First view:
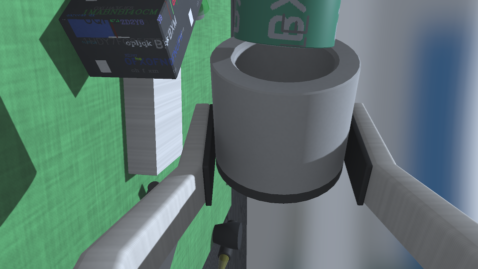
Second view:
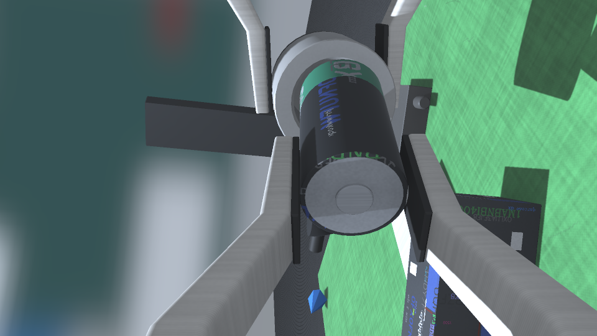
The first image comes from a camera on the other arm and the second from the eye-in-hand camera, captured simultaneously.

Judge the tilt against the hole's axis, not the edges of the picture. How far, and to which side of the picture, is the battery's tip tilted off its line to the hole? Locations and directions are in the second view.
4° to the right

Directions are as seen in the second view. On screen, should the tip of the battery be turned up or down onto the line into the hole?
down

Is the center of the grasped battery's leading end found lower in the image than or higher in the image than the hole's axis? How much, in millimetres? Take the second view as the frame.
higher, 3 mm
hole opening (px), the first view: [284, 56]
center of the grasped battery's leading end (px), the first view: [283, 41]
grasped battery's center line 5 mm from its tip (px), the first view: [285, 21]
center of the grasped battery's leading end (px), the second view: [340, 96]
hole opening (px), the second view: [335, 102]
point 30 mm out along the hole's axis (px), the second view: [351, 124]
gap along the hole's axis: 5 mm
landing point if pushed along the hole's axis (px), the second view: [338, 93]
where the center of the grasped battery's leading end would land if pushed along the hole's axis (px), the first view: [282, 61]

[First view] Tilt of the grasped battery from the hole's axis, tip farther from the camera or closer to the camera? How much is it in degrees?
closer, 18°

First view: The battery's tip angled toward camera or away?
toward
